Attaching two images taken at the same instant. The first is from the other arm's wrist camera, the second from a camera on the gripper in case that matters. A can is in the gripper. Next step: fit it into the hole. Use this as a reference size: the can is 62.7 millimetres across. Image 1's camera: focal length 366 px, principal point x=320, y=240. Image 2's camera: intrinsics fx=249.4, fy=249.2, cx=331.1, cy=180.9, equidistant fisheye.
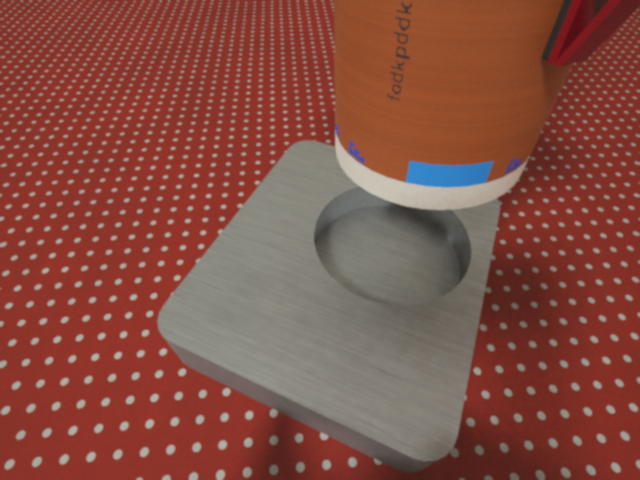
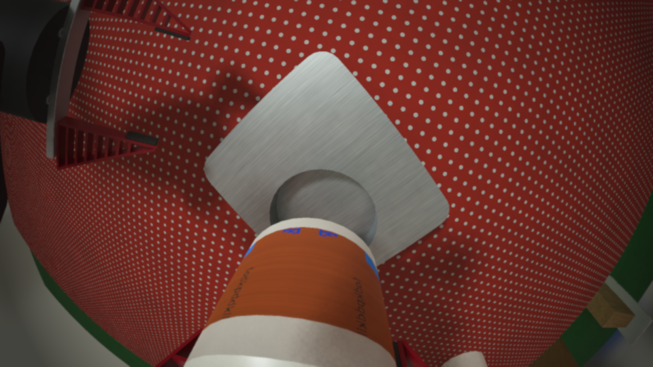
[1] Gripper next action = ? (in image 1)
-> Tilt the can's tail end 3.5° to the right, pivoting on its leading end. Move the can 4 mm to the left and 4 mm nearer to the camera. Then slide it straight in.
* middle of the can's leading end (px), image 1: x=424, y=151
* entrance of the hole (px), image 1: x=391, y=236
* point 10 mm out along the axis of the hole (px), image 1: x=395, y=221
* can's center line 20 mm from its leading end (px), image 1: x=436, y=97
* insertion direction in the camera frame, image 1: [-0.01, 0.62, 0.78]
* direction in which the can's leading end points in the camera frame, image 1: [0.04, 0.66, 0.75]
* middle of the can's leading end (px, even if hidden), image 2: x=310, y=274
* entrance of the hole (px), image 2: x=322, y=222
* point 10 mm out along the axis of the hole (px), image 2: x=320, y=230
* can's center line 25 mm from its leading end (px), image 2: x=304, y=311
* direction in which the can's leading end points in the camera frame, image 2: [0.03, -0.29, 0.96]
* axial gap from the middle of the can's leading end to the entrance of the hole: 45 mm
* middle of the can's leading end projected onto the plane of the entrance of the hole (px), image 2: x=322, y=230
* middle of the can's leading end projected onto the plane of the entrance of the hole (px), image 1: x=401, y=232
